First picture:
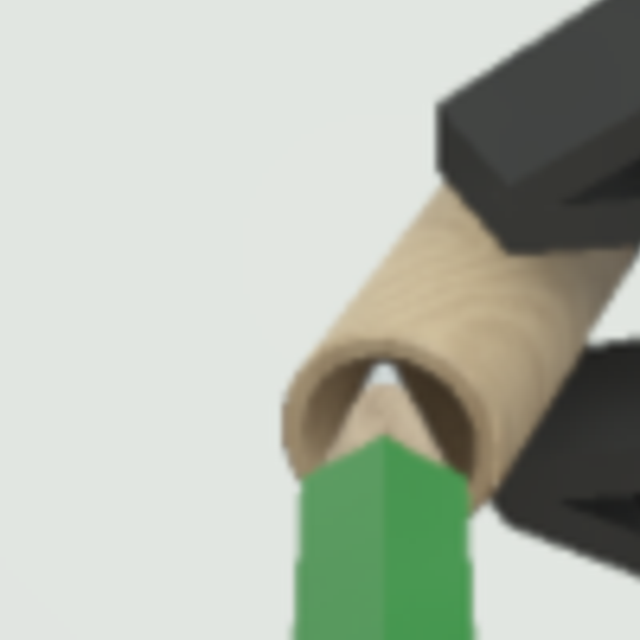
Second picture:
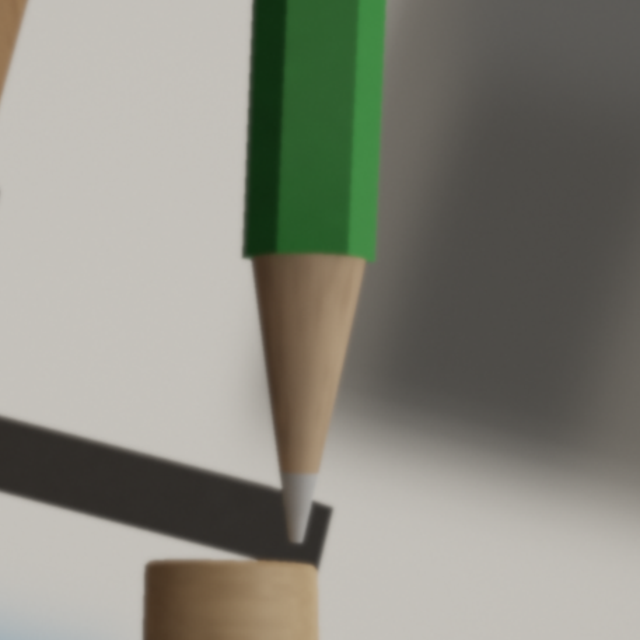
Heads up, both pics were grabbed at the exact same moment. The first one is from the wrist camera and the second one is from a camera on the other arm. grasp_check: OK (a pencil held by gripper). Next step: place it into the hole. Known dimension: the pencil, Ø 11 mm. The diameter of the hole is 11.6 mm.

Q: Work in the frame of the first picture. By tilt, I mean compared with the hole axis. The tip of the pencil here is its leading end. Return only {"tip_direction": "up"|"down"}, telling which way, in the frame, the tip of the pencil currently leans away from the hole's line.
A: {"tip_direction": "down"}

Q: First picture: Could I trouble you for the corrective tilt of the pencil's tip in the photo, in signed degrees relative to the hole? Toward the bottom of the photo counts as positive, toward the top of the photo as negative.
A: -2°

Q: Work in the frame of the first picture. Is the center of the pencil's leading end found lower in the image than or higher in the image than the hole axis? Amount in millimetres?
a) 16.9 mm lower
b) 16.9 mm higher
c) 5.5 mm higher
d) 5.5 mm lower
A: c

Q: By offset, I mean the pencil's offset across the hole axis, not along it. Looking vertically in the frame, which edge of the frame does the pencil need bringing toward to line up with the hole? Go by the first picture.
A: The bottom edge

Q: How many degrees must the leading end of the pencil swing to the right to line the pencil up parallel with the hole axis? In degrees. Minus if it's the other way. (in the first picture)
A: 16

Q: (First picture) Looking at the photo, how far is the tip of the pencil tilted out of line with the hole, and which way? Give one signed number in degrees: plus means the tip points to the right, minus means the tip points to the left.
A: -16°
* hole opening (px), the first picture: [389, 440]
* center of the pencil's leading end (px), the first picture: [383, 372]
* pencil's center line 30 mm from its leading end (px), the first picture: [383, 568]
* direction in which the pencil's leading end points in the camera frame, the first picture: [0.00, -0.34, 0.94]
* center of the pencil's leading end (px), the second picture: [295, 541]
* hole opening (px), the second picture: [230, 564]
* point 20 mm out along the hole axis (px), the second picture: [231, 338]
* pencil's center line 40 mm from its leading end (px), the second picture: [315, 64]
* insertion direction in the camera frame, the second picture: [-0.04, 0.97, -0.25]
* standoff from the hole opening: 2.0 mm
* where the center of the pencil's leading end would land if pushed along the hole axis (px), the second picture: [296, 566]
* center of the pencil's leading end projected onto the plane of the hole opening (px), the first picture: [392, 360]

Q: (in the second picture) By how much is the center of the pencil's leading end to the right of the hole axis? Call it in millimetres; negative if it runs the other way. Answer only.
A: 5.5

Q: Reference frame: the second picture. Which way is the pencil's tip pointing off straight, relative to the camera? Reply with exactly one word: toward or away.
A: away

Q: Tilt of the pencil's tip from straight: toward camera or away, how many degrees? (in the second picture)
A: Away, 16°
